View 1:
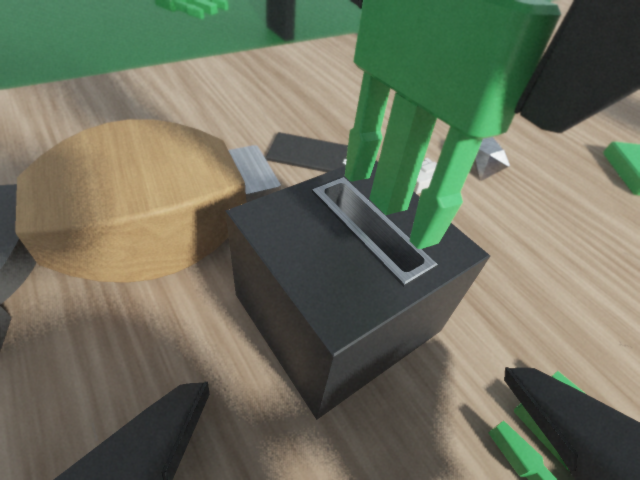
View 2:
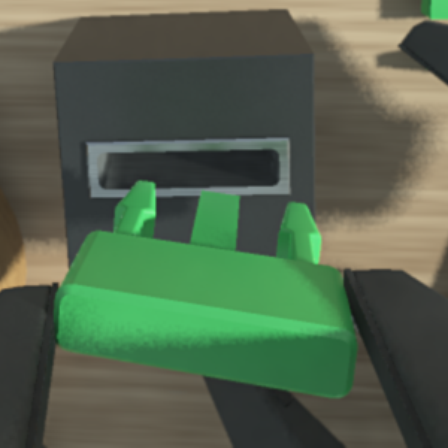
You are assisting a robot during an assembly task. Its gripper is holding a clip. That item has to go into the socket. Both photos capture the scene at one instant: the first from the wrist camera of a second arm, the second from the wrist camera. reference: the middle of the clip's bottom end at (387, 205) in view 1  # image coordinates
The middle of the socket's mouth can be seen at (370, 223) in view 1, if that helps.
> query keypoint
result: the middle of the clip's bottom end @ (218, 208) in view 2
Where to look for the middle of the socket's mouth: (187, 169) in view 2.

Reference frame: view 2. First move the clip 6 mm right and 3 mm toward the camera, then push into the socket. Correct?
No. That move goes the wrong way. Tilt the clip's back end 5° right and 5° away from the camera, pivoting on its leading end. Turn it 7° counterclockwise, as seen from its back end. Move the clip 6 mm left and 3 mm toward the camera. Then slide it straight in.

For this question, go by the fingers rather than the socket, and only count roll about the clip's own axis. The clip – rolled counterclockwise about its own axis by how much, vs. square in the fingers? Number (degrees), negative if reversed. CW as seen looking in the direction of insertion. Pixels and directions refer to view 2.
-8
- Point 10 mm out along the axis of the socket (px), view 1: (378, 197)
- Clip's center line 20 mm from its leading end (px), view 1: (408, 131)
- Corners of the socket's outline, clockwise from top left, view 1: (321, 190), (342, 181), (427, 261), (405, 274)
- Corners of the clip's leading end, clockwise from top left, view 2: (136, 180), (307, 204), (303, 238), (133, 213)
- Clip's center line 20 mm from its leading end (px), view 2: (212, 253)
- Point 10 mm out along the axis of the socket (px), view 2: (187, 190)
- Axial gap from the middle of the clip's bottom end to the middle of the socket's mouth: 13 mm
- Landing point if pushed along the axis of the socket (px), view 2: (216, 180)
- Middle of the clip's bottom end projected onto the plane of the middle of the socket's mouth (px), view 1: (377, 239)

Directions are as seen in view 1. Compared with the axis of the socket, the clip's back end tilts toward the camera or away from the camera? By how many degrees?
7° away

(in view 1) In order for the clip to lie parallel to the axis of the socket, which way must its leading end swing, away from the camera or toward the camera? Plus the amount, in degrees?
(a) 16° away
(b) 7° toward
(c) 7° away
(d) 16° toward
c
